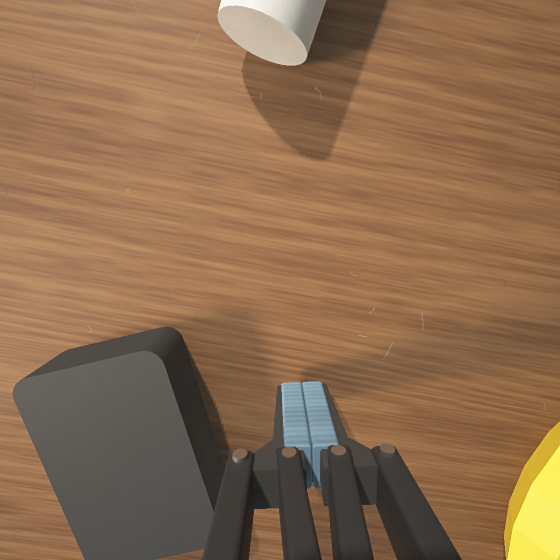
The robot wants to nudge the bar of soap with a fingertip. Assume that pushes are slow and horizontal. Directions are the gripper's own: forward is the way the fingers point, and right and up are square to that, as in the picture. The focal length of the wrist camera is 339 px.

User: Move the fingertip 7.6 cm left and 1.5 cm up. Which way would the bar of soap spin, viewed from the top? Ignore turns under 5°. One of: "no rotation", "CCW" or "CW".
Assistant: CCW
